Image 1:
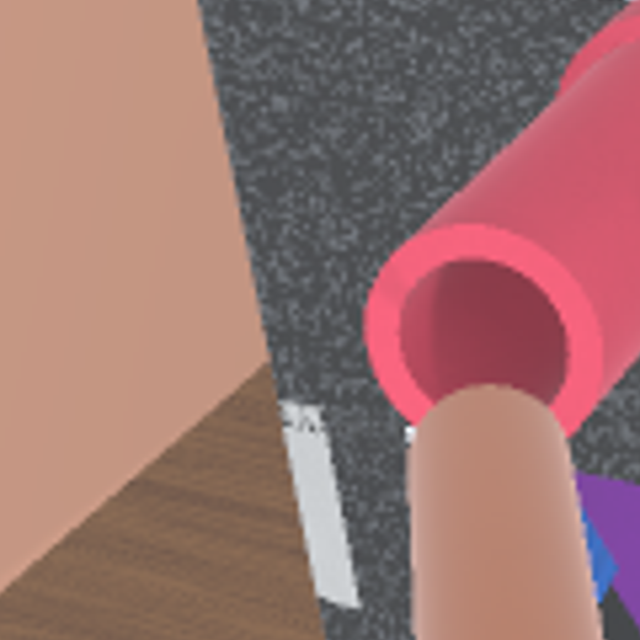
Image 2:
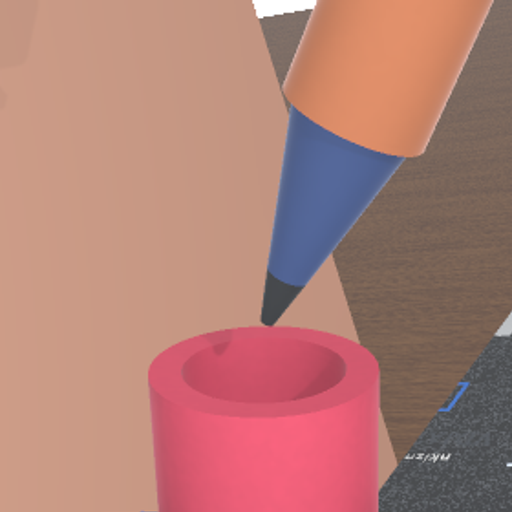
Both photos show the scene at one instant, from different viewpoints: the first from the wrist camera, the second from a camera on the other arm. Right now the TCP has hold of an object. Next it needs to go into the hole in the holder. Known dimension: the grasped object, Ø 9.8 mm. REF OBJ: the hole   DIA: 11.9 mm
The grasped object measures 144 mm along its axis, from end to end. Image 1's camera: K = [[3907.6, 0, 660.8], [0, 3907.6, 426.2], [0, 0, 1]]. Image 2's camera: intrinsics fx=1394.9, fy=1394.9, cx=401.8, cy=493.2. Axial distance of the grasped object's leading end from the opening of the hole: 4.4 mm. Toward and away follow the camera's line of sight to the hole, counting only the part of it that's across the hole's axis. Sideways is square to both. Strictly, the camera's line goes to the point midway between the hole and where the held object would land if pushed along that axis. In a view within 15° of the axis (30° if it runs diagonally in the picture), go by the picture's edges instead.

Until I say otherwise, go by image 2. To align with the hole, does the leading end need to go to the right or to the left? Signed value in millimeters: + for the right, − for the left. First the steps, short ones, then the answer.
Leading end at (266, 322), hole at (264, 368)
Gap along the axis ≈ 4.4 mm
Pushed straight in, it lands at (268, 380)
Its miss has a component of 4.2 px to the right
Scale that way ≈ 14.1 px/mm
Offset = 4.2 / 14.1 = 0.3 mm
Answer: -0.3

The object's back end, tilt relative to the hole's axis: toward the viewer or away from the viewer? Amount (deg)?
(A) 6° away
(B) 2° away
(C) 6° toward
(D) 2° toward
C

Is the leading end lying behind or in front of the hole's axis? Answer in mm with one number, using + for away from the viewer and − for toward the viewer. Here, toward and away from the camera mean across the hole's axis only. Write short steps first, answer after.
Image 2: leading end at (266, 322), hole at (264, 368)
Image 1: leading end at (481, 394), hole at (483, 343)
Let g be the gap along the axis, d the offset away from image 2's camera, and s the offset to the right in image 2
s ≈ 0.3 mm
In image 2 it looks 3.2 mm out along the axis: 0.92 g + 0.4 d = 3.2
In image 1 it looks 2.1 mm across the axis (right is positive): -0.96 d + 0.27 s = 2.1
Solving: g = 4.4 mm, d = -2.1 mm
Answer: -2.1
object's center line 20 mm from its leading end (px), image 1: (491, 484)
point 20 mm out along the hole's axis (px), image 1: (369, 464)
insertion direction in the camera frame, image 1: [0.30, -0.38, 0.87]
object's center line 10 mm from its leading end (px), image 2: (321, 195)
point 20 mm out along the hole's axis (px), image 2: (254, 85)
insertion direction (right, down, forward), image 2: [-0.02, 0.88, 0.48]
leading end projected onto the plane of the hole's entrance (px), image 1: (504, 368)
